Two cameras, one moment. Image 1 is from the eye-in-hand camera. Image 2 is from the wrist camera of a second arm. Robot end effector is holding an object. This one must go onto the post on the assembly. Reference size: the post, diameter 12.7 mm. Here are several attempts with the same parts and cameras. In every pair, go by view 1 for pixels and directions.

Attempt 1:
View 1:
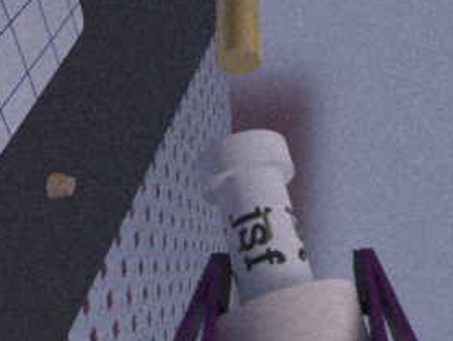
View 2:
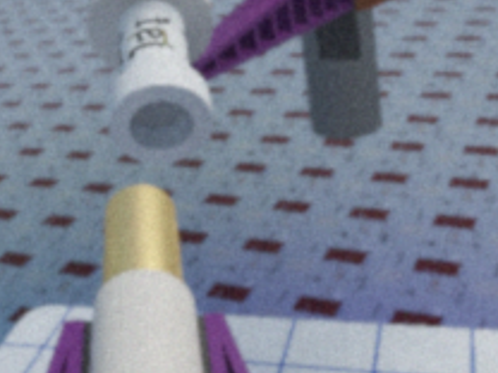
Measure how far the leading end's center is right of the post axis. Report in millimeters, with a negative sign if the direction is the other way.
0.2

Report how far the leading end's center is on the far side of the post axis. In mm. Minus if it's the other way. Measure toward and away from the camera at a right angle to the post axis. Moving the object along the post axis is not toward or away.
-5.3

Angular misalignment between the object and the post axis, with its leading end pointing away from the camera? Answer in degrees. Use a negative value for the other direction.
2
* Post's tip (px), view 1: x=238, y=62
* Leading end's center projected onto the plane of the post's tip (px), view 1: x=239, y=51

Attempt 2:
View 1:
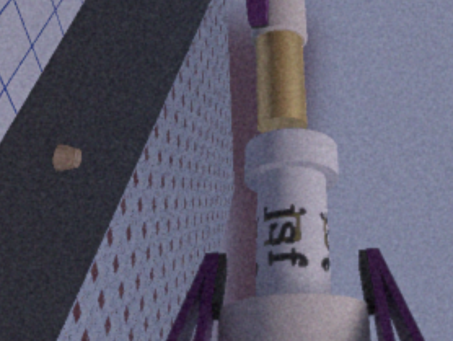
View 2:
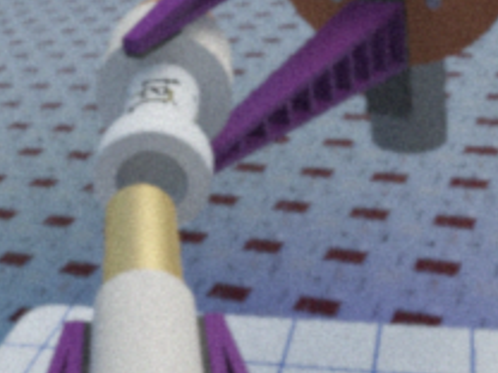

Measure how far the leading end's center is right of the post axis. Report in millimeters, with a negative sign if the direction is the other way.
1.9

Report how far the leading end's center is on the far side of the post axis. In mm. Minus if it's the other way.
-2.6

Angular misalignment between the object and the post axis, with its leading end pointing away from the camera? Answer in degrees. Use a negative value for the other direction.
6
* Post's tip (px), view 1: x=282, y=126
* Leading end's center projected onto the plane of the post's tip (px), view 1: x=289, y=122

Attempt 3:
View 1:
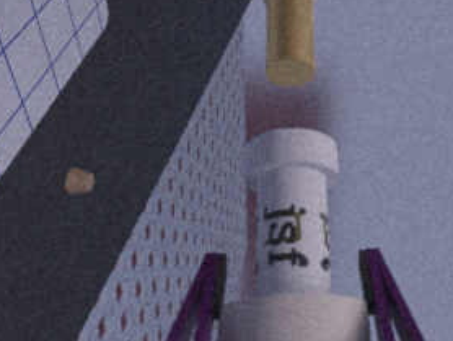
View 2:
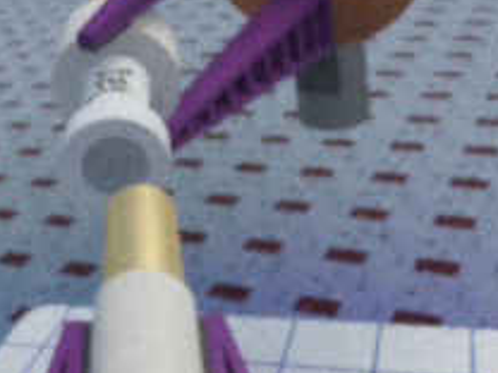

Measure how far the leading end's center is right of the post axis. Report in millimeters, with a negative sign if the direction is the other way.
-0.2

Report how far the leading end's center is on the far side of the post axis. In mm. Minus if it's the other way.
4.7

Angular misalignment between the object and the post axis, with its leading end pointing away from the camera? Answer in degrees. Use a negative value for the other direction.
0
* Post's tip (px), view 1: x=290, y=73
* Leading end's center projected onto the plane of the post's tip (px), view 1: x=290, y=83

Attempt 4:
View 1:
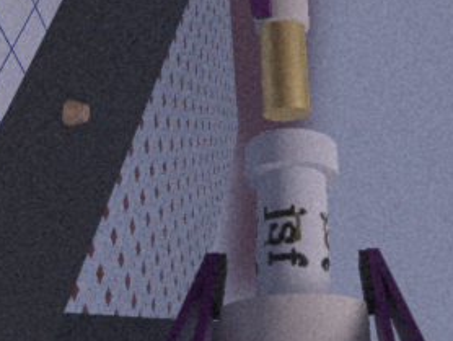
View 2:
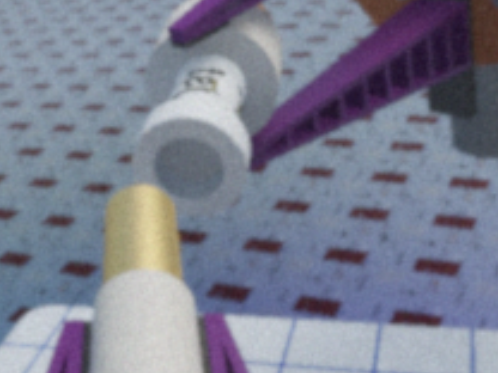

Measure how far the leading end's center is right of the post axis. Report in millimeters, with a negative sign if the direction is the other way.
0.6

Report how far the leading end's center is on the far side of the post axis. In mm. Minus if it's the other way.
-9.8

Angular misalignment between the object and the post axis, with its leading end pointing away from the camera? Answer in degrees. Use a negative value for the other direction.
12
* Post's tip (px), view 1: x=286, y=114
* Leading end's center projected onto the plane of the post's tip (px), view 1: x=288, y=102
